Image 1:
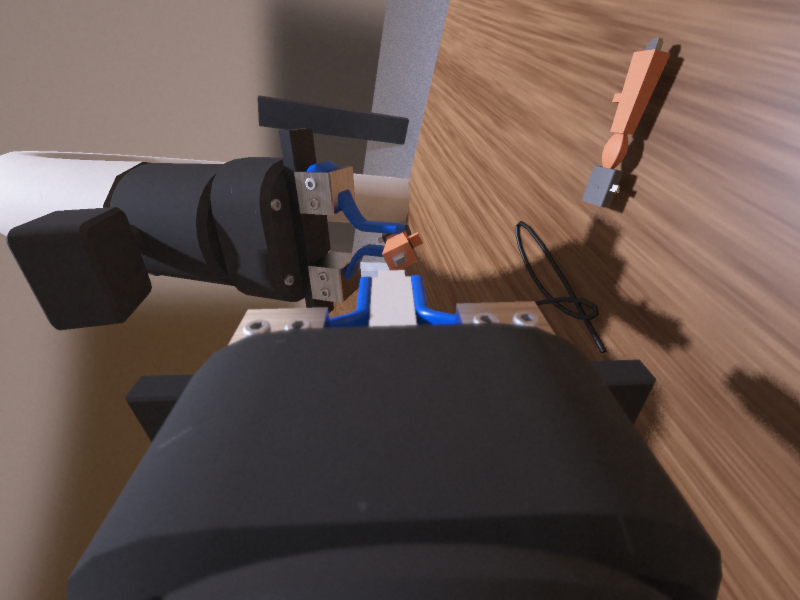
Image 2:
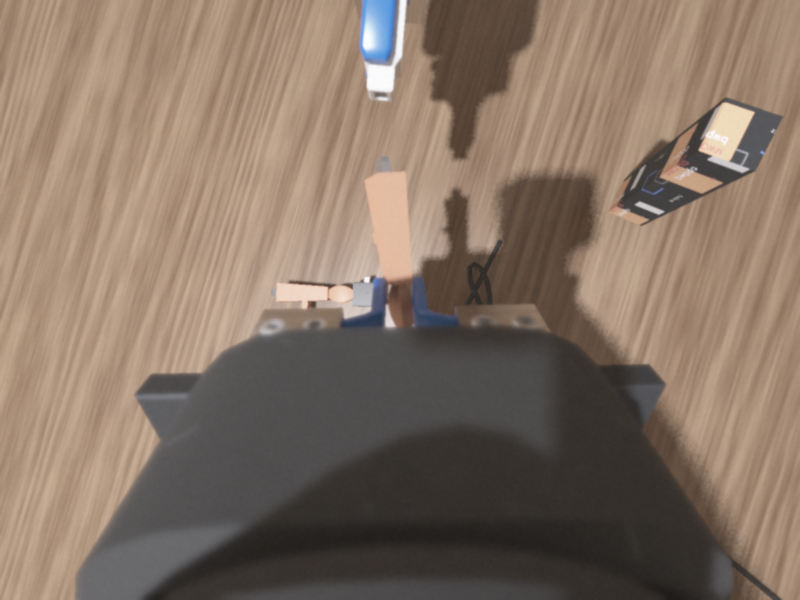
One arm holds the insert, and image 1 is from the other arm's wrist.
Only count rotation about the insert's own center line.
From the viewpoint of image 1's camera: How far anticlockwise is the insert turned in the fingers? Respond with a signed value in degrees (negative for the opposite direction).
24
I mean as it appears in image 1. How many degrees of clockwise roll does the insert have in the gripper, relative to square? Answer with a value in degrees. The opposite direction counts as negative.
-24
